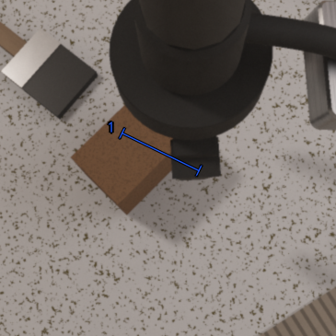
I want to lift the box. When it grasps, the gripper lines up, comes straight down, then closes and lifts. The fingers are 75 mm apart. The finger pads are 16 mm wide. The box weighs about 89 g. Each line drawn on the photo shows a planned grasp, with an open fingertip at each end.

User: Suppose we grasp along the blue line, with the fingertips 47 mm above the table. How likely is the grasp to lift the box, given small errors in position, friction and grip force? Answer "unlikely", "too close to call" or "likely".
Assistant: unlikely
